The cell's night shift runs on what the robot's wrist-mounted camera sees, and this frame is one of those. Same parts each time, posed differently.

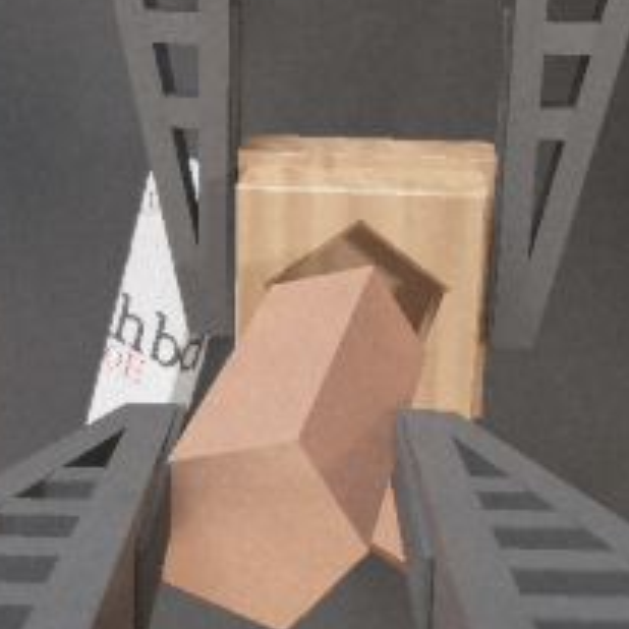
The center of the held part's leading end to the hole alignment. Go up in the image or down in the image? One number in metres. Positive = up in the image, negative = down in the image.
-0.0020
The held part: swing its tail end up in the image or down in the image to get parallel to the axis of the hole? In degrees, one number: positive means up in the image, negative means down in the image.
5
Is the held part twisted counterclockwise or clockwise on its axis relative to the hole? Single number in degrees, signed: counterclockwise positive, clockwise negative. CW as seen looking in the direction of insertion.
-21
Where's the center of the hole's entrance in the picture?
(356, 316)

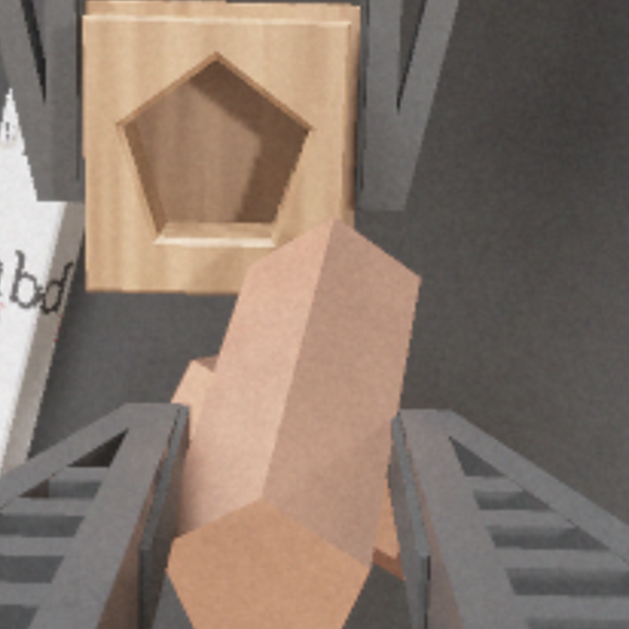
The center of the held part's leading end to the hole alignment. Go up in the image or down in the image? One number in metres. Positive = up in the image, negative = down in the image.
0.0121
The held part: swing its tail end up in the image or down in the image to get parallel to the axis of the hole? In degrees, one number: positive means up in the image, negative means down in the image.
22
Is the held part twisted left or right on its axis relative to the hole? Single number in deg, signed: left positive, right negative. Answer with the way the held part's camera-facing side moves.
0
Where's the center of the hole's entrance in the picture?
(215, 160)

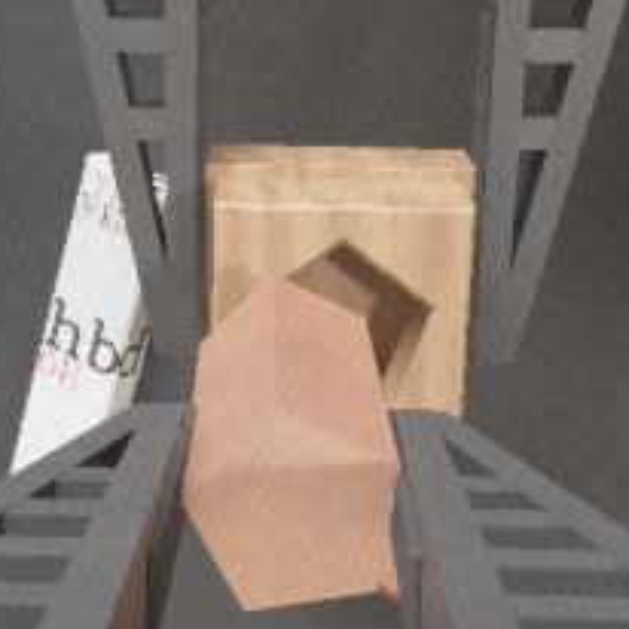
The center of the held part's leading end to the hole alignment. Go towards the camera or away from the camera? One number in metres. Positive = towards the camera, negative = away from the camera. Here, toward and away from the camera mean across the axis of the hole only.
-0.0011
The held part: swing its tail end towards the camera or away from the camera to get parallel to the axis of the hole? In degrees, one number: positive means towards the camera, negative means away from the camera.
0
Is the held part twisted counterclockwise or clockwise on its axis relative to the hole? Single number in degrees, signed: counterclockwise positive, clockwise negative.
10
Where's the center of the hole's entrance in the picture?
(340, 338)

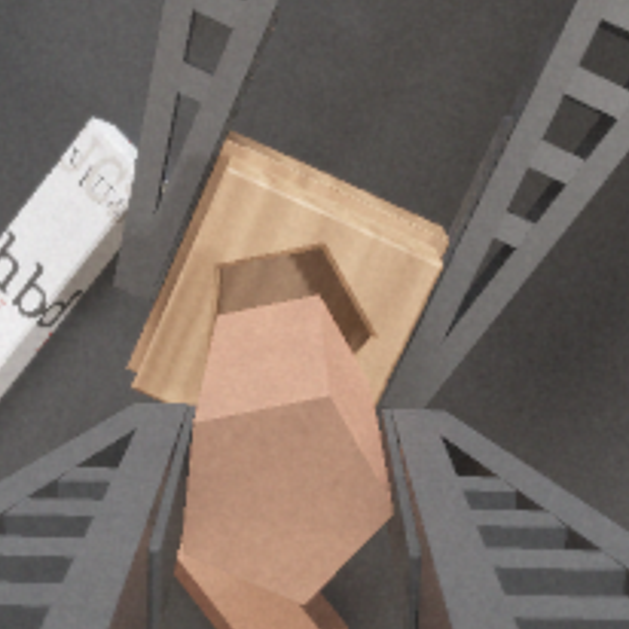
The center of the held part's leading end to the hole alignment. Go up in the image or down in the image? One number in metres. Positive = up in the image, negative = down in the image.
-0.0003
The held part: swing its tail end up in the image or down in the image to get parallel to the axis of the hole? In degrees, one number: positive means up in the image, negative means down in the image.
0
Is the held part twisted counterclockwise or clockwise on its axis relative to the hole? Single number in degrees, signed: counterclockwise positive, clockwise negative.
0
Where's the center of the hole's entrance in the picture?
(285, 327)

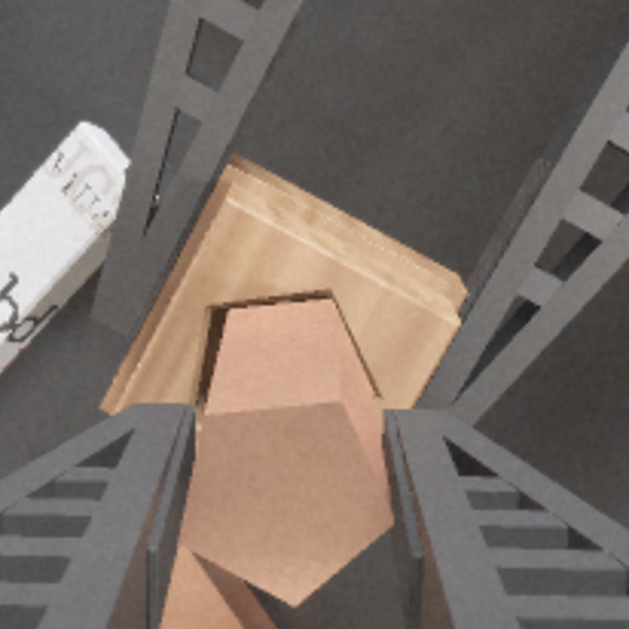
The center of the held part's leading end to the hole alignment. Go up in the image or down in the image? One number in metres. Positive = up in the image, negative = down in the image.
-0.0015
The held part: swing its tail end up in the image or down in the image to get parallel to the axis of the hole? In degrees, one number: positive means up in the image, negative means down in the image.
0
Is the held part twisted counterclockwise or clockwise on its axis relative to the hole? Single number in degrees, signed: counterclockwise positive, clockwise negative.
-2
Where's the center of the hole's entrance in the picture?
(279, 381)

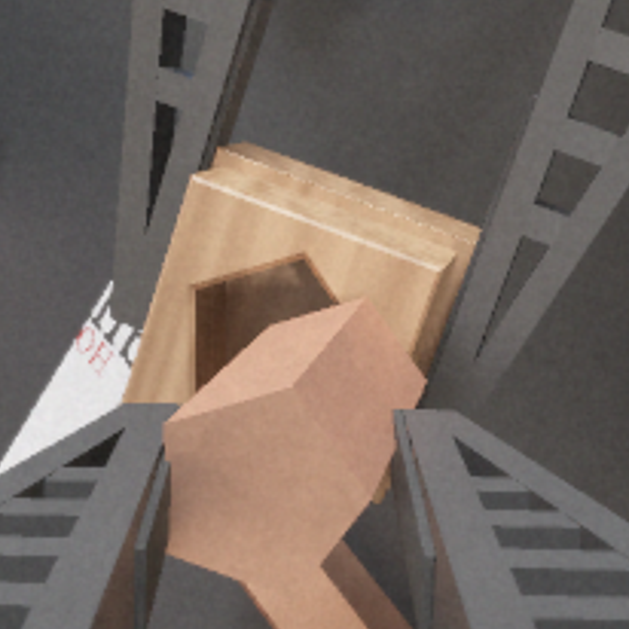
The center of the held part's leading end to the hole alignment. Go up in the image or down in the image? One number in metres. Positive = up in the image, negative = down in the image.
0.0022
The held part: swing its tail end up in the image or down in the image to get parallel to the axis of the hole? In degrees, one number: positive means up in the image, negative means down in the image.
1
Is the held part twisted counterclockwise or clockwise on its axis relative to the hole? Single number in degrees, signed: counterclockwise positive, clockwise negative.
1
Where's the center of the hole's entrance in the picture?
(271, 352)

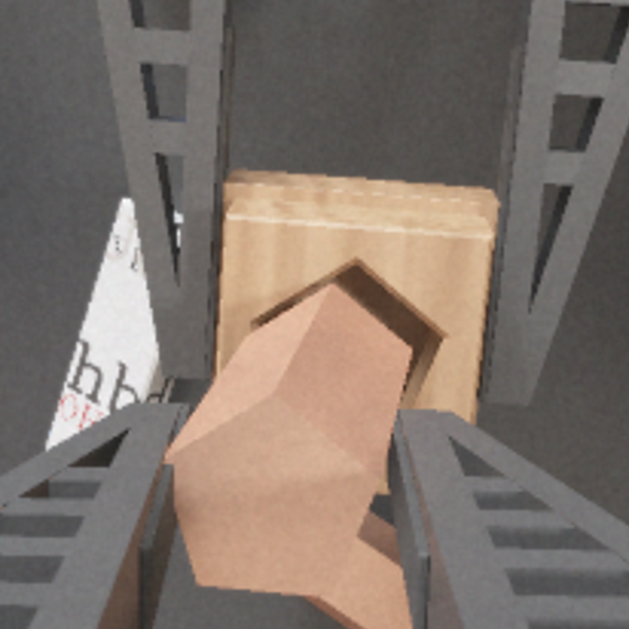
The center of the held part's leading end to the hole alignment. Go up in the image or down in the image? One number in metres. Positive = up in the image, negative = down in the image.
-0.0001
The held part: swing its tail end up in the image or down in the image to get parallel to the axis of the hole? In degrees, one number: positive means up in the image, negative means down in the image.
1
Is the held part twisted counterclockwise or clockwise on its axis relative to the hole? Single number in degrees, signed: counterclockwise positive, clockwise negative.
1
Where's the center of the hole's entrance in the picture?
(347, 361)

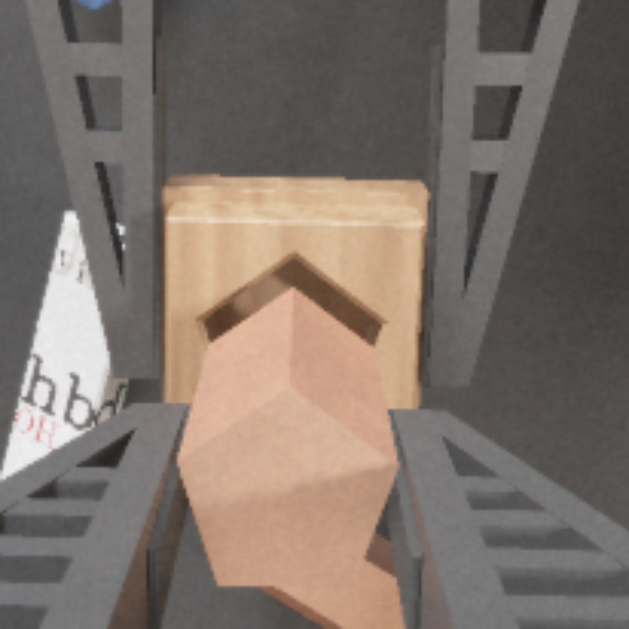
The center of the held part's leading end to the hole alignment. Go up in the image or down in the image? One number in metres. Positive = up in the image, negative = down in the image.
0.0000
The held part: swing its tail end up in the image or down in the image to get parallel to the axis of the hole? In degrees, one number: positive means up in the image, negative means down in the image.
0
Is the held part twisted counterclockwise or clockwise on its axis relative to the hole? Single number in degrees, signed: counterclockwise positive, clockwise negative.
0
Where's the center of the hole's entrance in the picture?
(291, 352)
